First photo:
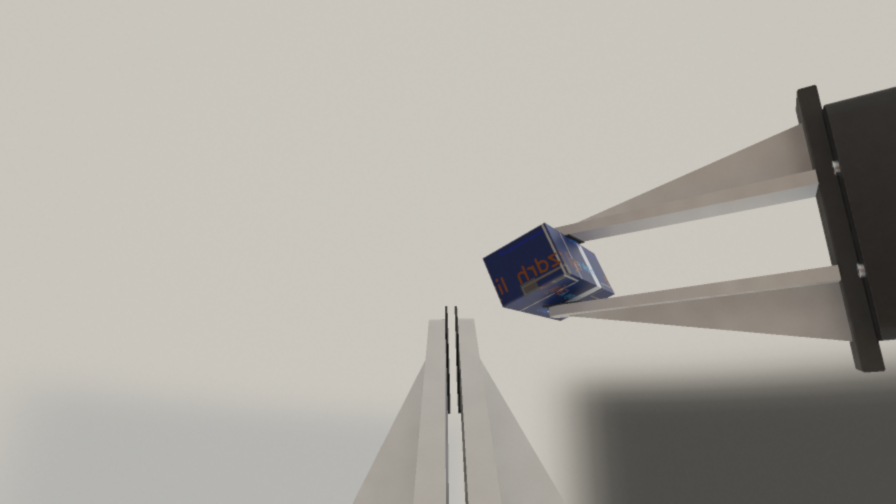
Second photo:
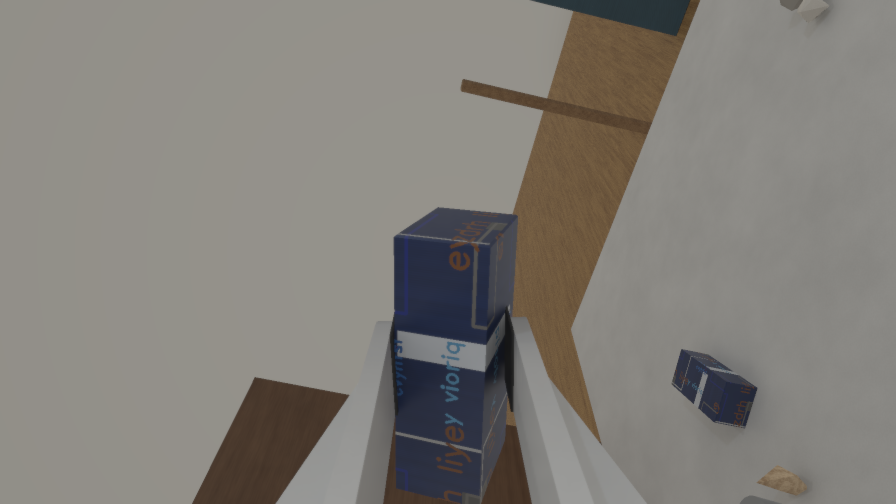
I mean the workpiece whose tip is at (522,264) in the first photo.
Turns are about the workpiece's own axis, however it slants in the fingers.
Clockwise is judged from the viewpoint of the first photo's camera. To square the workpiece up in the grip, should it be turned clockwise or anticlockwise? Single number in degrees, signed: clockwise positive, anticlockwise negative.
18

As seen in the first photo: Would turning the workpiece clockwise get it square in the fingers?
yes

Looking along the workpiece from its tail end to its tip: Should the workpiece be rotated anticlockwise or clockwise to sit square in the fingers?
anticlockwise

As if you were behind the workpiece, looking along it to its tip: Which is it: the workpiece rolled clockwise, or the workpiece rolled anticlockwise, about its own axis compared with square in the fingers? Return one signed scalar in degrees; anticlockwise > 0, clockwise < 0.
-18

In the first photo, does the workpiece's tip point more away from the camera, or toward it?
toward
